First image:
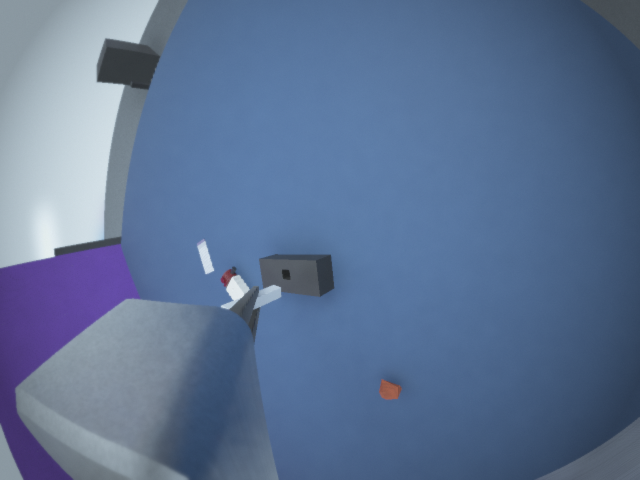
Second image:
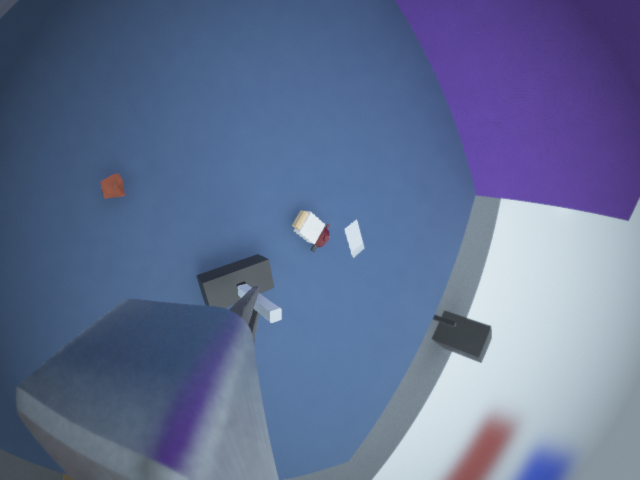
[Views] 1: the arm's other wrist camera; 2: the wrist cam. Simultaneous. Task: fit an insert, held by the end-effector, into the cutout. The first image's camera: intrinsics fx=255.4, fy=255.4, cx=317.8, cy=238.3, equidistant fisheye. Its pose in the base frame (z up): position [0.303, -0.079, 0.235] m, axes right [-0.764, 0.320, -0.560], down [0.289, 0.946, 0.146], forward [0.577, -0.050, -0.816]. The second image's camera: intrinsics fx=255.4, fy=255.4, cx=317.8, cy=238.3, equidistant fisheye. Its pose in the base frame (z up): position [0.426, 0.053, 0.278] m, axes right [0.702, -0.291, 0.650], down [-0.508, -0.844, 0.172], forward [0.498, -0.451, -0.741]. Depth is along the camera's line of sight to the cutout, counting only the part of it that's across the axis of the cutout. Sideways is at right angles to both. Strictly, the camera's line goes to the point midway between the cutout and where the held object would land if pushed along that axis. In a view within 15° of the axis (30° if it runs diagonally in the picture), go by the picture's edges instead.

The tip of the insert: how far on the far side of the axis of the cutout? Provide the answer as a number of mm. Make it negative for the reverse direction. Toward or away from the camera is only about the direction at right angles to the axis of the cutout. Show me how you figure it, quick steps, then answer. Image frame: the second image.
The second image: tip at (242, 289), cutout at (242, 287)
The first image: tip at (277, 291), cutout at (285, 274)
Let g be the gap along the axis, d the offset away from the second image's camera, and s the offset downward in the second image
s ≈ 1.3 mm
In the second image it looks 1.8 mm out along the axis: 0.52 g + 0.85 d = 1.8
In the first image it looks 12.1 mm out along the axis: 0.7 g + 0.18 d - 0.69 s = 12.1
Solving: g = 21.4 mm, d = -11.0 mm
Answer: -11.0
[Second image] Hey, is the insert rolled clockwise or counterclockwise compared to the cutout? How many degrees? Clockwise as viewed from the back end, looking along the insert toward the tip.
clockwise, 9 deg
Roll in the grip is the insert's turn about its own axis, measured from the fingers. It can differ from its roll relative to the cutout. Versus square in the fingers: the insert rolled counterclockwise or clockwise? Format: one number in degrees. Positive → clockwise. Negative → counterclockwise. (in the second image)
0
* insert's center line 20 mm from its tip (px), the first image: (259, 298)
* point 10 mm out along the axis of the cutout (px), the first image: (278, 277)
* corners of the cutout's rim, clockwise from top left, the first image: (281, 269), (289, 269), (290, 280), (282, 279)
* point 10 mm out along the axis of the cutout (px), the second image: (246, 290)
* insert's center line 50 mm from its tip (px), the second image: (272, 313)
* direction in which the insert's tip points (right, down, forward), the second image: [-0.65, -0.17, 0.74]
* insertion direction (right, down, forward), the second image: [-0.65, -0.17, 0.74]
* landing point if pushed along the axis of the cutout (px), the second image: (233, 282)
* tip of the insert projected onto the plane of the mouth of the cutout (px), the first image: (293, 284)
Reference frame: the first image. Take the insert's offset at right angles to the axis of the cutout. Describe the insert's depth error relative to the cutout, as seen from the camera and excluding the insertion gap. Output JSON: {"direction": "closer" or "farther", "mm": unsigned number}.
{"direction": "closer", "mm": 3.7}
